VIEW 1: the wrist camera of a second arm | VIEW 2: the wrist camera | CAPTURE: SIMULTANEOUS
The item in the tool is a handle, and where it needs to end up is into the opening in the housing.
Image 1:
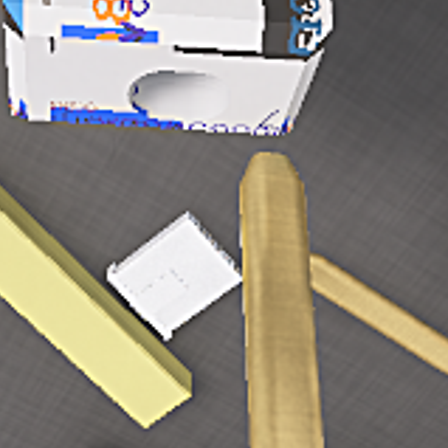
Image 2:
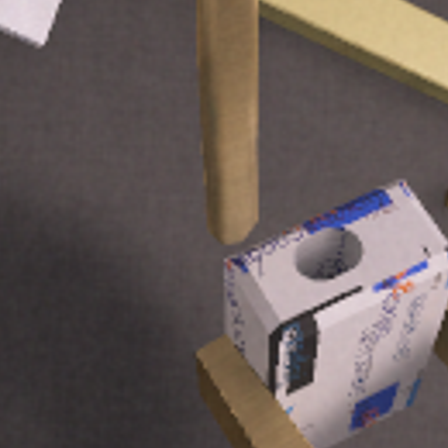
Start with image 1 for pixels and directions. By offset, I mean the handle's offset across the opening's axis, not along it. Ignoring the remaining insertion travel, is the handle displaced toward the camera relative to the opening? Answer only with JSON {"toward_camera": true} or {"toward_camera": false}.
{"toward_camera": false}

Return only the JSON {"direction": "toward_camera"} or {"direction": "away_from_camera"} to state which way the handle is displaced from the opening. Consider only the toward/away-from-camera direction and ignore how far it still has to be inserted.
{"direction": "away_from_camera"}

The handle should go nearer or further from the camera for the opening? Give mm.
Nearer, 11.9 mm.

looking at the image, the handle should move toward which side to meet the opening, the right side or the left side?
the left side

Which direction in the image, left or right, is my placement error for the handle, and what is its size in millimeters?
Right, 10.3 mm

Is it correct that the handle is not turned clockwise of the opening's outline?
No

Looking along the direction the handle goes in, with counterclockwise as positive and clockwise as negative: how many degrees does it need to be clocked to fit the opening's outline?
7.7°

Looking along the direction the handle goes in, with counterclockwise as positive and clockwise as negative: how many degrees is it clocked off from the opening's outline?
-7.7°
